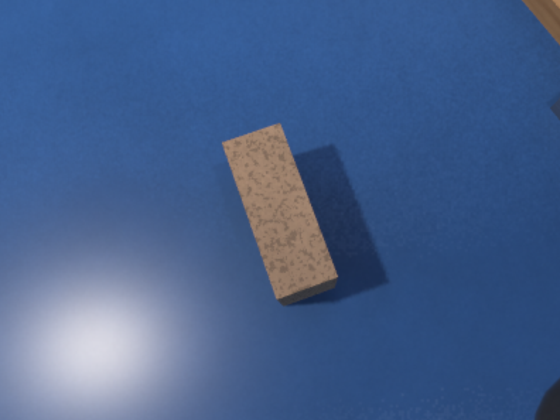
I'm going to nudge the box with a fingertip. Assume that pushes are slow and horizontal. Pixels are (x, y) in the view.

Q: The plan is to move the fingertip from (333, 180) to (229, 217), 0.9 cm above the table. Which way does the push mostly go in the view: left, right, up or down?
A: left

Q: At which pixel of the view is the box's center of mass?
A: (281, 219)

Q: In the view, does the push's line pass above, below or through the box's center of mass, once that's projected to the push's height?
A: Above it

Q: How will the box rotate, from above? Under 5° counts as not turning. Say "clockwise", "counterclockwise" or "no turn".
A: counterclockwise
